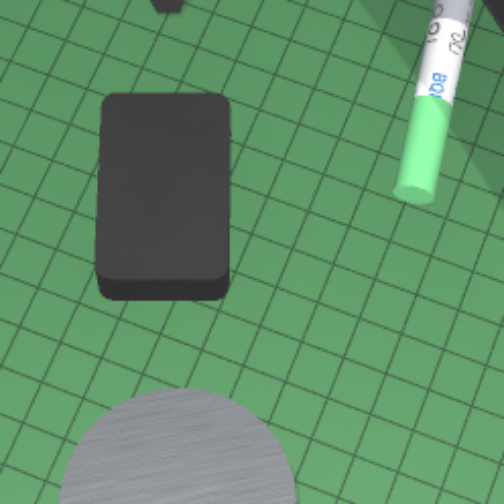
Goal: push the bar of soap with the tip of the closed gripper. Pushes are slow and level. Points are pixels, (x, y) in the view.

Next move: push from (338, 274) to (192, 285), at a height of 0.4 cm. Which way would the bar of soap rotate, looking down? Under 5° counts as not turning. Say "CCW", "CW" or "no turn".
CW
